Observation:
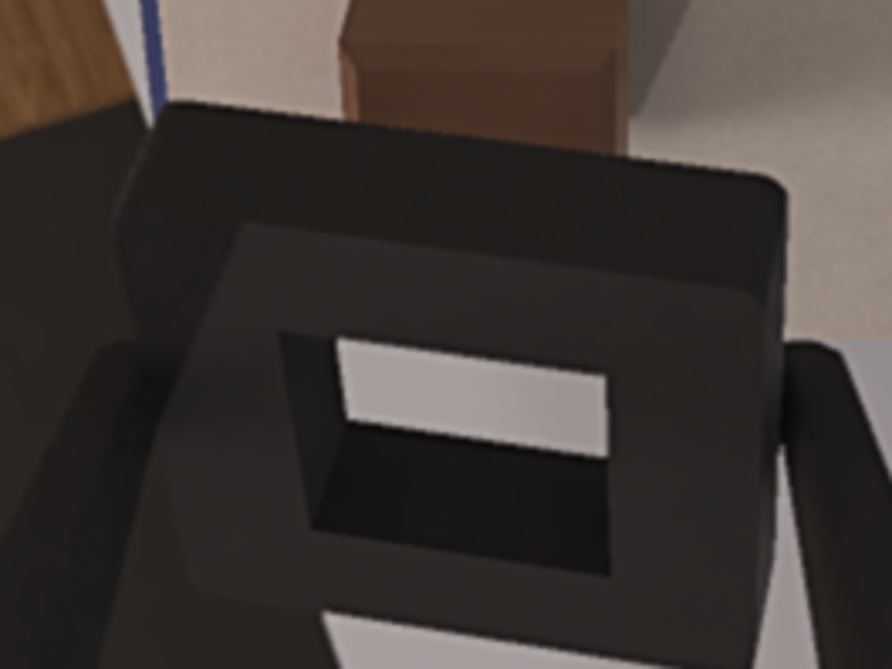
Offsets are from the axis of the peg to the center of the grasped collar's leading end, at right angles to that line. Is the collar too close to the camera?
No.
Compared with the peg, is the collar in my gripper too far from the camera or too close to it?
It's too far from the camera.
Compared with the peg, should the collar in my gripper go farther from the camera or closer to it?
It should go closer to the camera.
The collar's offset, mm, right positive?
1.8 mm
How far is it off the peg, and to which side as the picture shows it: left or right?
1.8 mm to the right
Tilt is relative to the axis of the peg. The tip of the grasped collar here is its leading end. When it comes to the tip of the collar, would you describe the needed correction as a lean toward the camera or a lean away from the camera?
Away
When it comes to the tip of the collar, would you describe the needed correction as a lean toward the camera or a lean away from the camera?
Away
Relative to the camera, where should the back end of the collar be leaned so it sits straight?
Toward the camera
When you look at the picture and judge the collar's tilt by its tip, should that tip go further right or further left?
The tip should go further left.
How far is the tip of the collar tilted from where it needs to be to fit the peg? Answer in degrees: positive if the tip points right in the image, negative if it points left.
+6°
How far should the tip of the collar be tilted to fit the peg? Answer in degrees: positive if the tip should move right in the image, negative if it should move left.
-6°
